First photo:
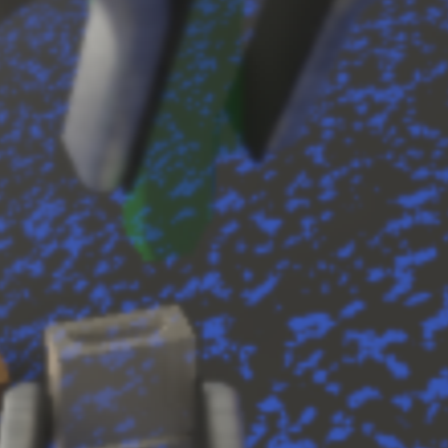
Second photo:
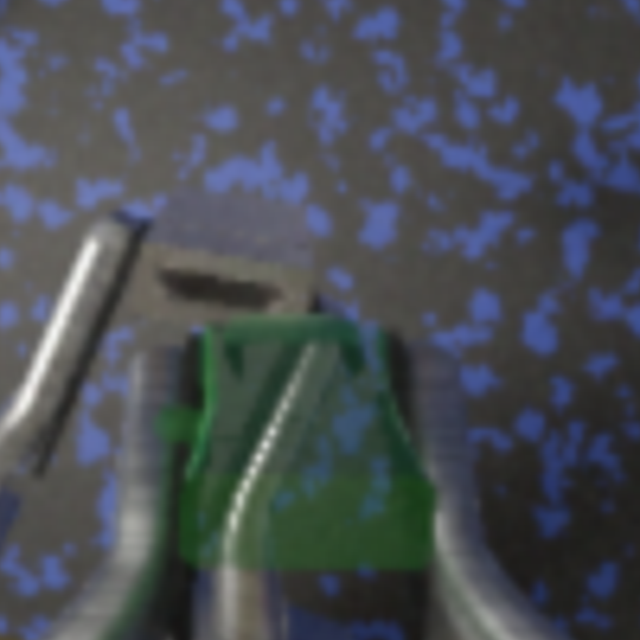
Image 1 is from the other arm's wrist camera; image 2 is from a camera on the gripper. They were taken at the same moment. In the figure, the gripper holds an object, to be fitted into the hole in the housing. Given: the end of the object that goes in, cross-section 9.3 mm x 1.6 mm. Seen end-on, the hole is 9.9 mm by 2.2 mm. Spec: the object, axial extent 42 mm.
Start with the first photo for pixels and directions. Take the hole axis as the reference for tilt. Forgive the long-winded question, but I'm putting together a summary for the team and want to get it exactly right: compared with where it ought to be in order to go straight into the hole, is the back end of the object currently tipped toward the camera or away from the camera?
Toward

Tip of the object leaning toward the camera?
No

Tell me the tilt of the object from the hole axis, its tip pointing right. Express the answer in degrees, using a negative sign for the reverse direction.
-2

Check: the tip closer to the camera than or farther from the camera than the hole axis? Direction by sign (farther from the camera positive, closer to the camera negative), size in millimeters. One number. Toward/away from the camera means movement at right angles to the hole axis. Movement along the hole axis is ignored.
1.5

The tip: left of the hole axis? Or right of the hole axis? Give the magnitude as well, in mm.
5.2 mm right

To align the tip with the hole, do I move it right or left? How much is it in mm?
5.2 mm left
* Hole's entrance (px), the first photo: x=119, y=331
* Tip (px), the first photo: x=171, y=255
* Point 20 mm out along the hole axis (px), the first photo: x=114, y=144
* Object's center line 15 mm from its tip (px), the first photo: x=176, y=113
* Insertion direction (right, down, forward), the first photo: [0.02, 0.93, 0.37]
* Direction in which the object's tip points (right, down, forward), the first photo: [-0.01, 0.91, 0.41]
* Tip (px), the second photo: x=290, y=319
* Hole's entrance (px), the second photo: x=221, y=292
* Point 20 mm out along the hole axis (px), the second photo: x=210, y=344
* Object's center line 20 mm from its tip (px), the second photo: x=297, y=396
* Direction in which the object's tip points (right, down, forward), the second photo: [0.00, 0.01, 1.00]
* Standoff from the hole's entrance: 7.6 mm
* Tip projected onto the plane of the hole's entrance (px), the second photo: x=290, y=301
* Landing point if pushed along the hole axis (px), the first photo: x=171, y=321
